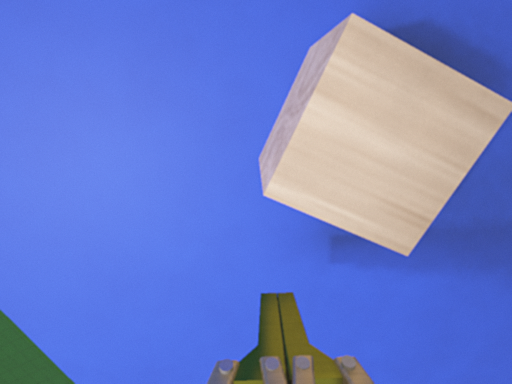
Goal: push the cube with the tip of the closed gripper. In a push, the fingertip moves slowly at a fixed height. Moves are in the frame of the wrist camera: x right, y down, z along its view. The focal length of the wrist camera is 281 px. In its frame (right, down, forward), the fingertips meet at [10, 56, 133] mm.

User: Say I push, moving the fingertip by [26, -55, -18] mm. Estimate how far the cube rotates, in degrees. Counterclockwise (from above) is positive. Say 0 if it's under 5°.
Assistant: 0

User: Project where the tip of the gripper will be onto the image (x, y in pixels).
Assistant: [343, 195]

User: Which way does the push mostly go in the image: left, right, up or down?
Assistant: up

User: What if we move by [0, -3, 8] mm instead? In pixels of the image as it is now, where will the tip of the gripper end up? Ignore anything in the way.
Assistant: [275, 297]

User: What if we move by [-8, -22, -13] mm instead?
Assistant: [261, 270]
